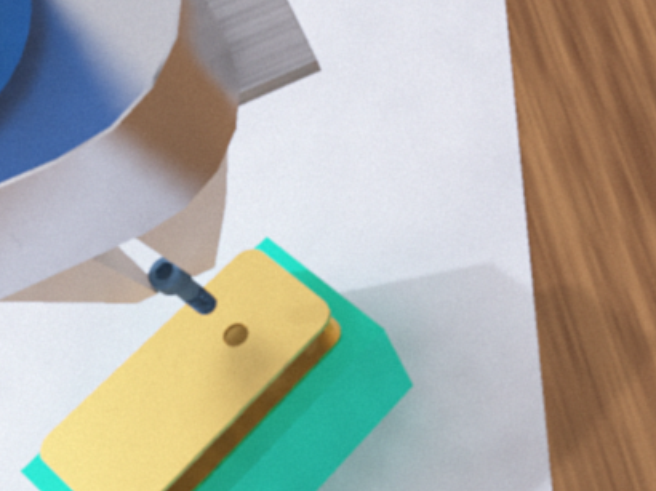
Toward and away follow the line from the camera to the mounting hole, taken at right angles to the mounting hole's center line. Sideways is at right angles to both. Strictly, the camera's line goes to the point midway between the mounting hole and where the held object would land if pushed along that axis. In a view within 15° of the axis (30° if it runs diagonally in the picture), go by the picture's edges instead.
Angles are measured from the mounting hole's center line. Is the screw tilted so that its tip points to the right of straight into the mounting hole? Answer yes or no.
yes
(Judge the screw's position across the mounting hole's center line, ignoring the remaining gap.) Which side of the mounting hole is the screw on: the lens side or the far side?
the far side
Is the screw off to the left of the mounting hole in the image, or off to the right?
It's off to the left.
